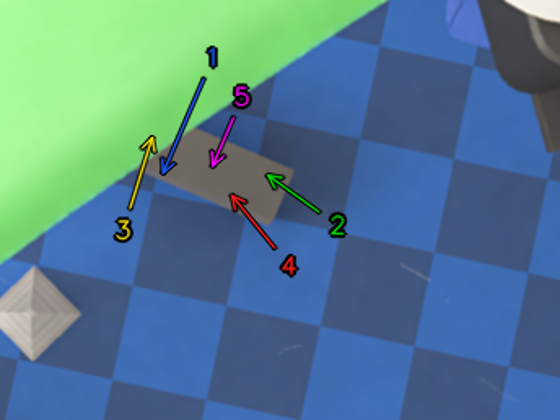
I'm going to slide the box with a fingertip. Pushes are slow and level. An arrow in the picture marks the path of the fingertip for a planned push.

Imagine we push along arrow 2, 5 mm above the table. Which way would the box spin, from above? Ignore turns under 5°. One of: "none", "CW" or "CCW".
CCW
